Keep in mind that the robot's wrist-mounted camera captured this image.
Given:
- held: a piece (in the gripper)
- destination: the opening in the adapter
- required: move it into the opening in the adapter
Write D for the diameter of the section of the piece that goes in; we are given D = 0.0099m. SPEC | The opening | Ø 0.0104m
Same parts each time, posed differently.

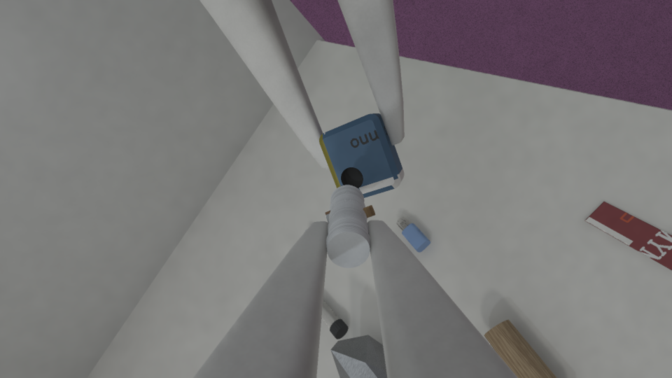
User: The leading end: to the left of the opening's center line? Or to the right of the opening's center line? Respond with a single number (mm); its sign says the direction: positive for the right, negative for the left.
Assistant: 1.1

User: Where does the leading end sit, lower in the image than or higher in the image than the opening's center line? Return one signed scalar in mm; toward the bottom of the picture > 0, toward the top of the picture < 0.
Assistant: 4.5

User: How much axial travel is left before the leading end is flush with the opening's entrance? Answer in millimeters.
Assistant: 11.2 mm

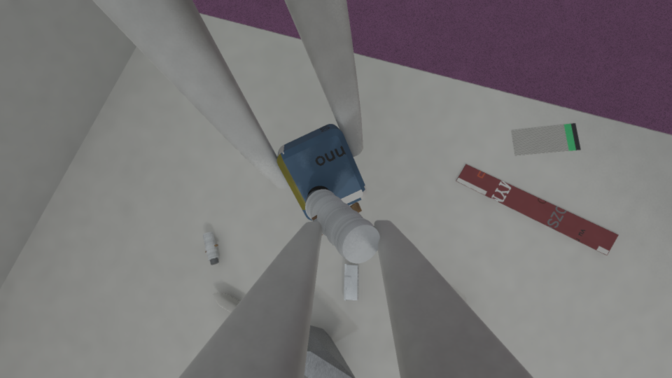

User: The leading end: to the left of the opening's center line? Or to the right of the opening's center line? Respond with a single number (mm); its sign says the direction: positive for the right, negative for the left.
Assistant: -1.5

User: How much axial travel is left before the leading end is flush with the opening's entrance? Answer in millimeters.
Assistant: 3.6 mm

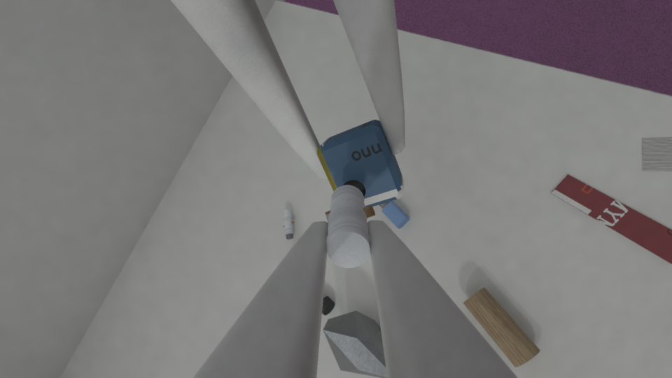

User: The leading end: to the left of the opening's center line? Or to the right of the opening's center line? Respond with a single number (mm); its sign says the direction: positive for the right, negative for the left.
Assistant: -2.1

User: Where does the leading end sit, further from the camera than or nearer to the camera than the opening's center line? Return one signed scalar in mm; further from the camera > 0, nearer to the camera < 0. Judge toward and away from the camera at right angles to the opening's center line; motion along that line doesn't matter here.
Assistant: -0.2

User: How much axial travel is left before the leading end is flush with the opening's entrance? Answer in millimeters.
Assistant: 6.5 mm

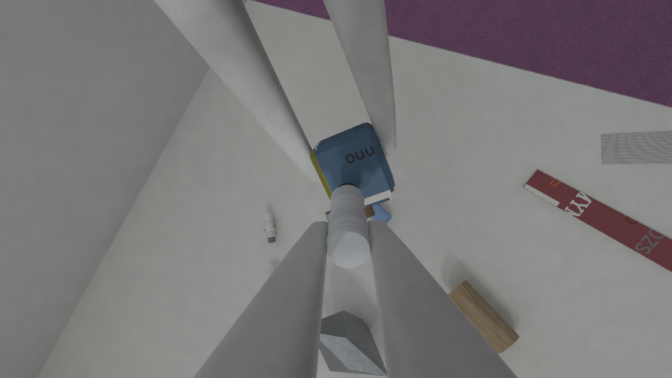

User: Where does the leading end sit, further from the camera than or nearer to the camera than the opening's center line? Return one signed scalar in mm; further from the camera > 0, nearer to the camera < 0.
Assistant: -2.3

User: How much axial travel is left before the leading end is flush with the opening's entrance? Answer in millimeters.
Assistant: 7.0 mm

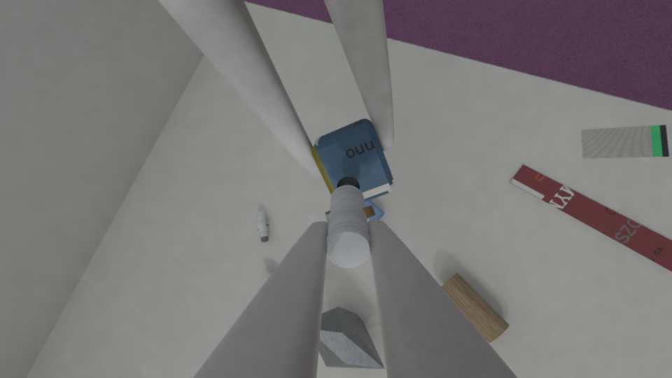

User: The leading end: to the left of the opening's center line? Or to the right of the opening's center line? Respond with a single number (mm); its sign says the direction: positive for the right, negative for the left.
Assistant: -0.3

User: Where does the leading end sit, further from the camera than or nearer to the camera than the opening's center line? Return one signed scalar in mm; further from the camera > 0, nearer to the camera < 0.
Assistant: -1.4

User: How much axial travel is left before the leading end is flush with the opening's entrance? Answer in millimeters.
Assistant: 12.1 mm

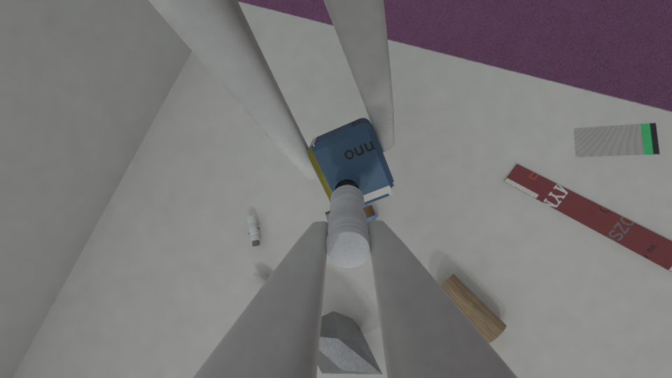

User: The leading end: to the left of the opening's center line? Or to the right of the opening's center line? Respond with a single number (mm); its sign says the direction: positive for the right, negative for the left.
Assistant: 0.0

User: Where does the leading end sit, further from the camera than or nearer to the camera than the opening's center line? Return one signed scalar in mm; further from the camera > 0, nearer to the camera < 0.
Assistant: 0.0

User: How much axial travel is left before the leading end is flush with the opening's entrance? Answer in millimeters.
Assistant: 4.9 mm

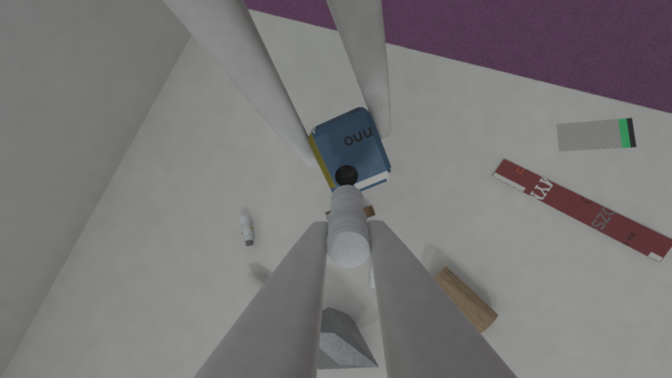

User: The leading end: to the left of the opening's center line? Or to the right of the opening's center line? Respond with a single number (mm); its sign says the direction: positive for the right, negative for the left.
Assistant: -0.8

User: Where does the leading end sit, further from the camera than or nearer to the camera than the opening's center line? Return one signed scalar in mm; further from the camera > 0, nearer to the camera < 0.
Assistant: 4.2

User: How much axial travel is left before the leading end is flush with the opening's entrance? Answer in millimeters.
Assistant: 11.7 mm

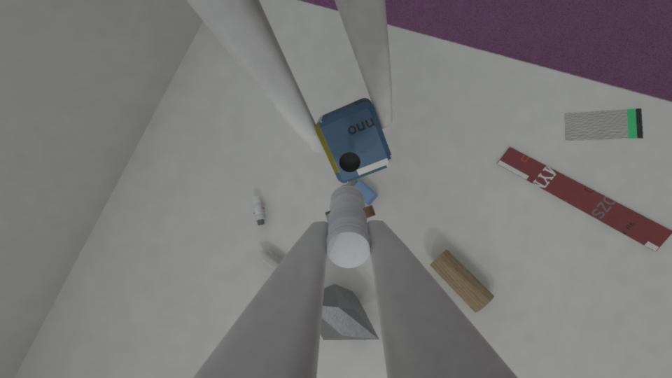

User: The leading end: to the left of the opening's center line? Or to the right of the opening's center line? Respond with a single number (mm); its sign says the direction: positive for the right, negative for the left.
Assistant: -1.6

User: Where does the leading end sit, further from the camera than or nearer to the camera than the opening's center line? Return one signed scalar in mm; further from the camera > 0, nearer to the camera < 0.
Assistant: 4.9

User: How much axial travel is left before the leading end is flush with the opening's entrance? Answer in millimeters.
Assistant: 26.5 mm
